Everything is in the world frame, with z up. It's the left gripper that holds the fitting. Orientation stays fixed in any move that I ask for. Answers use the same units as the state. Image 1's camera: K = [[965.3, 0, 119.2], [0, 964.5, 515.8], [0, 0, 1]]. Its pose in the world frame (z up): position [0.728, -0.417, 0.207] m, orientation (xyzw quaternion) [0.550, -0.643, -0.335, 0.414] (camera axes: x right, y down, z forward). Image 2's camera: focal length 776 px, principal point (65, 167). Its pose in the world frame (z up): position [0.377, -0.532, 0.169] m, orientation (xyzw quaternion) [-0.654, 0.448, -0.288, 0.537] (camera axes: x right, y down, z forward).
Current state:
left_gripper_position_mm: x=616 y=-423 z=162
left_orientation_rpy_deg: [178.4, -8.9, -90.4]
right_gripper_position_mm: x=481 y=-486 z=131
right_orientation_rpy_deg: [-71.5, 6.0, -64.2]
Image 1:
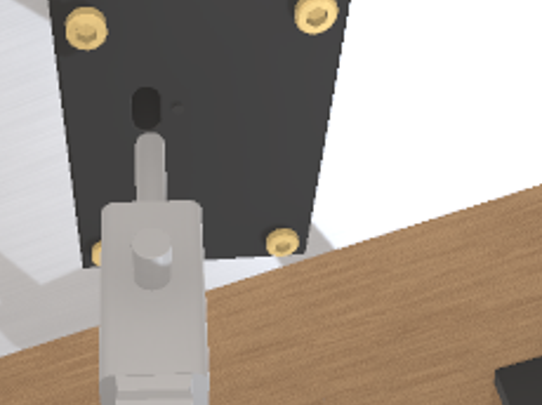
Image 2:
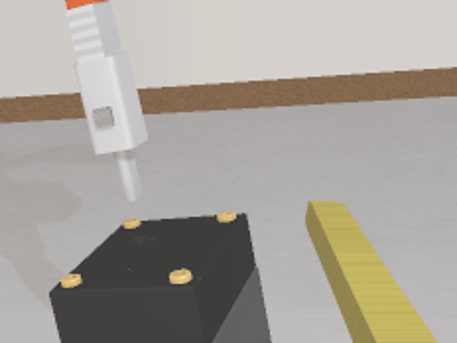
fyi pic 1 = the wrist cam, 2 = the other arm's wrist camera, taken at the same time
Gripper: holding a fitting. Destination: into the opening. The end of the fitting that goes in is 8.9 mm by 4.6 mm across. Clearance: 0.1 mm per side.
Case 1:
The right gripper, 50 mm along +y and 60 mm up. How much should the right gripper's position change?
x=0 y=50 z=60
